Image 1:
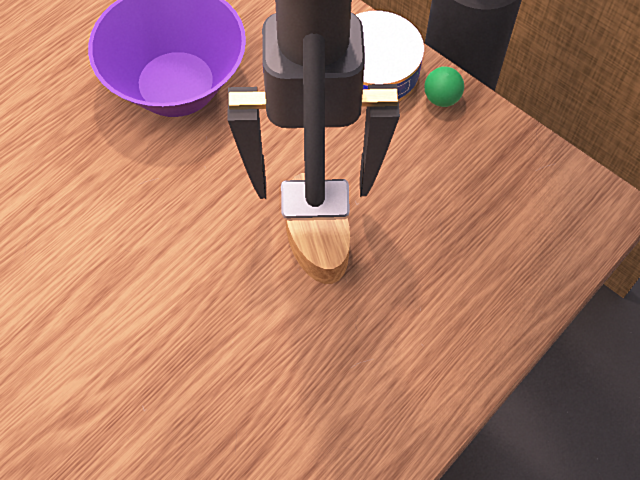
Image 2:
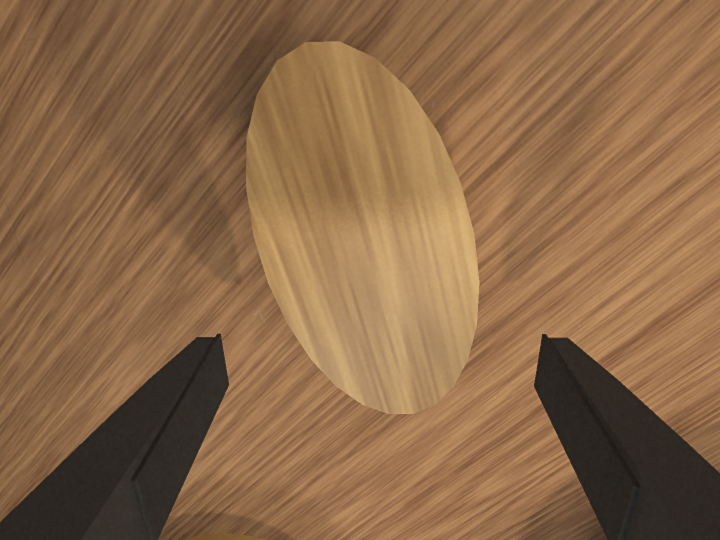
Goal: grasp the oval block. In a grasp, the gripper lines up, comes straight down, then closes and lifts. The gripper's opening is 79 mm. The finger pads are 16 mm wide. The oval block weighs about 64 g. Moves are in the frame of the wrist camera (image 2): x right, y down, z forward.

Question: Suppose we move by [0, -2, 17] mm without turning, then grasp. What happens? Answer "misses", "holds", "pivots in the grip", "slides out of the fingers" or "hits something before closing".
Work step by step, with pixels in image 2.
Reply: Open fingertips: [242, 340] and [515, 340]
Their height above the table: 15 mm
Way in: clear.
The fingers overlap it by 14 mm from their tips.
Width at the pads: 42 mm
Once gripped, the pads press on it about 15° from head-on.
Weight: about 64 g
Center of mass: [368, 237], 32 mm horizontally from the middle of where it's gripped
The pads can hold that.
Answer: holds

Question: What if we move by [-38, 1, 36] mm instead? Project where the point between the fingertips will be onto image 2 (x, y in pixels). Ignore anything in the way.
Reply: [260, 341]
